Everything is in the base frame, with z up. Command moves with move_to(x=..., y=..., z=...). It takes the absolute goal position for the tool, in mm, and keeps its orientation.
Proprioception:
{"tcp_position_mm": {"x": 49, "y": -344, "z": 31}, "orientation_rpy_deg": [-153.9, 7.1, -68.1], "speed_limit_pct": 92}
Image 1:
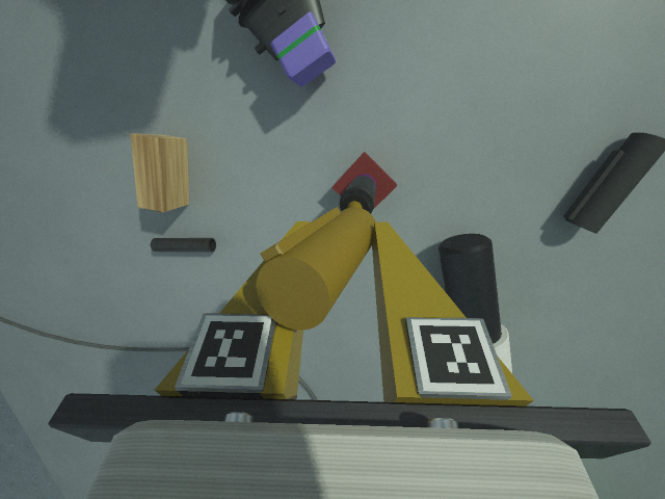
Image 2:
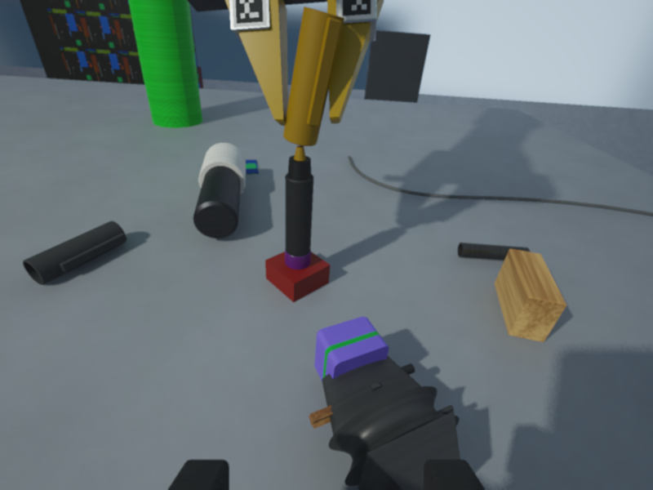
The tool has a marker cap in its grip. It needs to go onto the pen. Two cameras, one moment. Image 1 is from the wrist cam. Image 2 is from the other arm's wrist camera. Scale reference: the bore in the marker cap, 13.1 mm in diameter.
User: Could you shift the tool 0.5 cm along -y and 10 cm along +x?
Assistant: move_to(x=149, y=-349, z=31)
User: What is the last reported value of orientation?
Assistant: [-153.9, 7.1, -68.1]
